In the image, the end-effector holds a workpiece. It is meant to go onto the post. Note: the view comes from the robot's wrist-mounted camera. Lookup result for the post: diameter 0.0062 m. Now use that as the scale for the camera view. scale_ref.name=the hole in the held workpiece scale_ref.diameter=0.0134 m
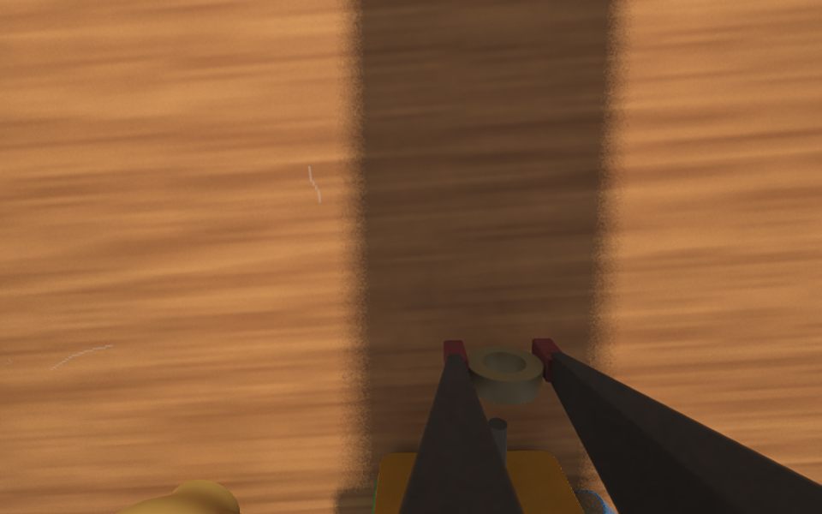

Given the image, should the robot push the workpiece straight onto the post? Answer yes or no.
Yes. It's lined up and straight, so push it straight on.
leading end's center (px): [503, 383]
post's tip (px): [497, 423]
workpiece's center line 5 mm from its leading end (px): [503, 369]
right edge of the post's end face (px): [507, 424]
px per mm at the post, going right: 3.2
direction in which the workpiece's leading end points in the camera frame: [0.03, 0.98, 0.20]
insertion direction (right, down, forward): [0.03, 0.98, 0.20]
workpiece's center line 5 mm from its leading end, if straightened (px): [503, 369]
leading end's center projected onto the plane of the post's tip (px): [502, 426]
